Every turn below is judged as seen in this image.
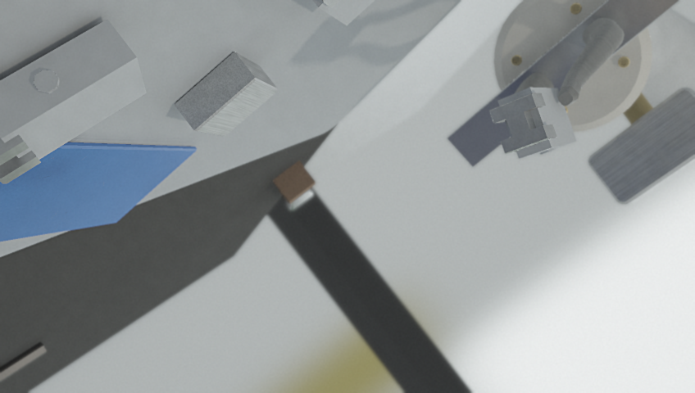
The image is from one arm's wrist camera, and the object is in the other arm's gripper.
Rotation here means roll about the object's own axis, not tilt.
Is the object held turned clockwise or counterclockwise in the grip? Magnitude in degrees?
18° clockwise
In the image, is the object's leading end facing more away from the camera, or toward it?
toward
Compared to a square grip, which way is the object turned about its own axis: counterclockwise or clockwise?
clockwise
